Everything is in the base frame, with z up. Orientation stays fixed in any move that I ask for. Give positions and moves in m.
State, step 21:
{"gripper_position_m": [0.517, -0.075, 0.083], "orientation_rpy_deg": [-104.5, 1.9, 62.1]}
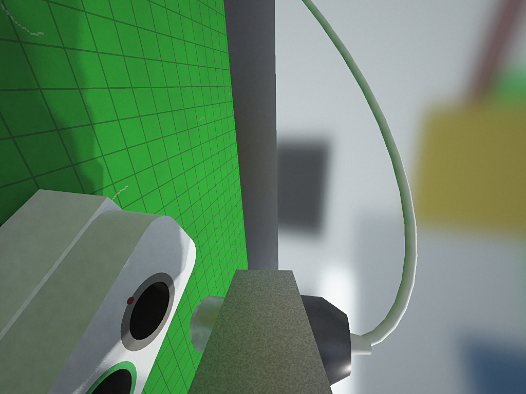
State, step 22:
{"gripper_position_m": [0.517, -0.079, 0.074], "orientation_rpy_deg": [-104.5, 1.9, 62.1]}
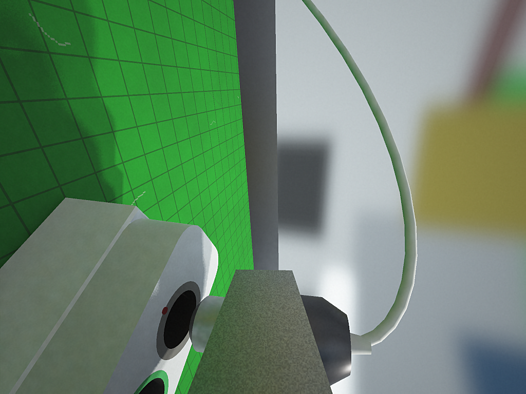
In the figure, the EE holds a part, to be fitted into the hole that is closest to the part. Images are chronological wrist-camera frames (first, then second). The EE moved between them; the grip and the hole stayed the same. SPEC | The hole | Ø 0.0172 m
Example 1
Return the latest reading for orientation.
[-104.5, 1.9, 62.1]

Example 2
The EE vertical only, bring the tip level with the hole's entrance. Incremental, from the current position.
[0.000, 0.000, -0.004]

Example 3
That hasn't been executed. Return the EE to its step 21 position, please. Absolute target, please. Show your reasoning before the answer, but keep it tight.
Now at [0.517, -0.079, 0.074]
Move by [0.000, 0.004, 0.009]
x: 0.517 + 0.000 = 0.517
y: -0.079 + 0.004 = -0.075
z: 0.074 + 0.009 = 0.083
Answer: [0.517, -0.075, 0.083]

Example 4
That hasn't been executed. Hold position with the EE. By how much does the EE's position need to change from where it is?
[0.000, 0.000, 0.000]
